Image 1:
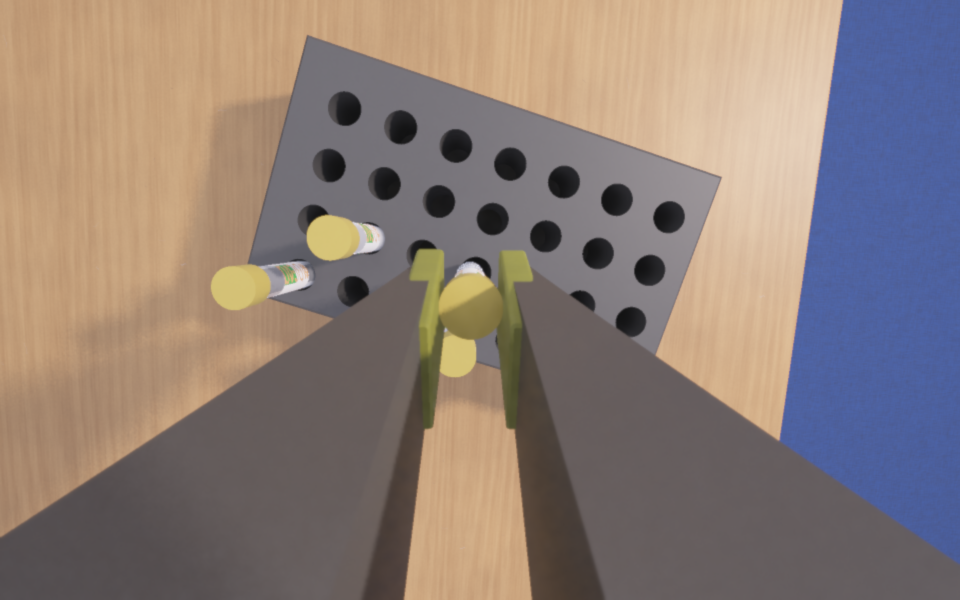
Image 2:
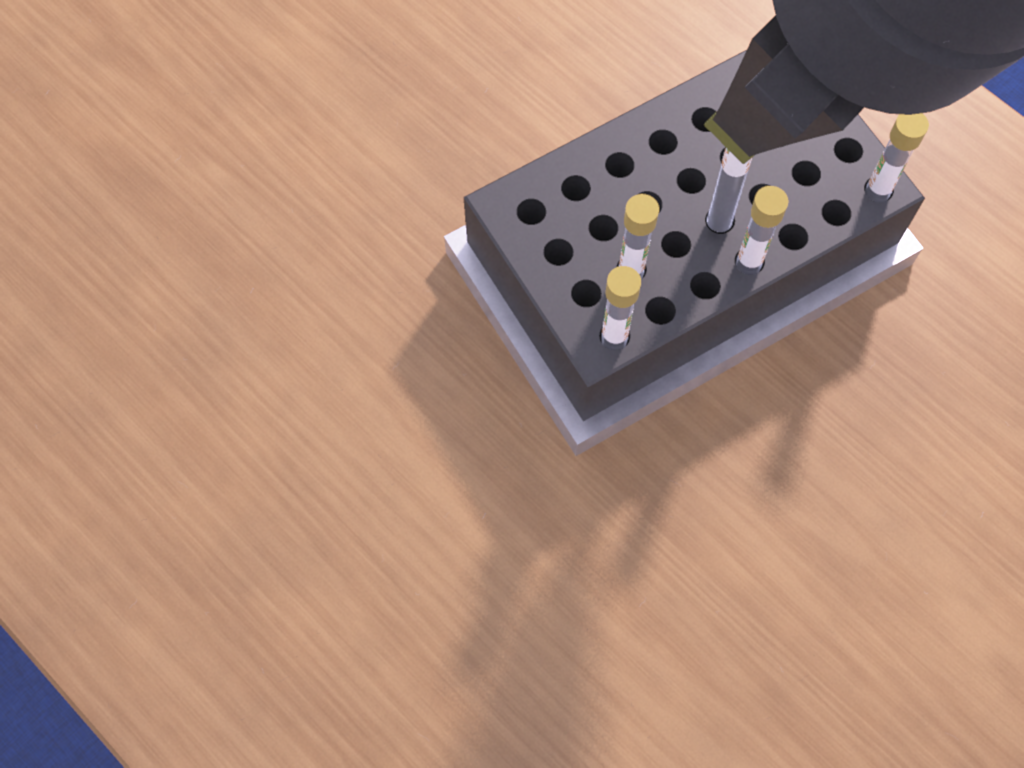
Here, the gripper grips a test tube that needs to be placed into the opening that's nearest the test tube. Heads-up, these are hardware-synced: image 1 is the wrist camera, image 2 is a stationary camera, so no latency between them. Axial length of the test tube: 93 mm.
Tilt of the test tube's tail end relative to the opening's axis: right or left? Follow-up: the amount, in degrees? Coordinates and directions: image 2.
left, 0.3°
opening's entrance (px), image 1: (475, 272)
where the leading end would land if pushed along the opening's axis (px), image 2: (718, 225)
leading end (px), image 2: (719, 222)
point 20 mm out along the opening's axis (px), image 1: (476, 276)
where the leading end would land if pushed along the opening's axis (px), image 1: (469, 274)
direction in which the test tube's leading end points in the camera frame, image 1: [-0.02, -0.12, 0.99]
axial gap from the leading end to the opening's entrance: 3 mm
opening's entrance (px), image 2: (720, 220)
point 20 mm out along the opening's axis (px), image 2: (727, 197)
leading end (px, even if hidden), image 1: (469, 275)
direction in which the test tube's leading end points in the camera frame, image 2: [0.01, 0.36, 0.93]
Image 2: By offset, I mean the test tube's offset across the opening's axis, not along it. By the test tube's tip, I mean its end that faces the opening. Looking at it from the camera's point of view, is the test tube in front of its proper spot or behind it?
front
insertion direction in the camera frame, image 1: [-0.02, -0.13, 0.99]
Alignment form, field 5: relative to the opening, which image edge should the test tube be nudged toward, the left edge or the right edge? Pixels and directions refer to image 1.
Right edge
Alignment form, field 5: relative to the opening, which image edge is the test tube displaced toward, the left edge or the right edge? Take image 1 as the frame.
Left edge
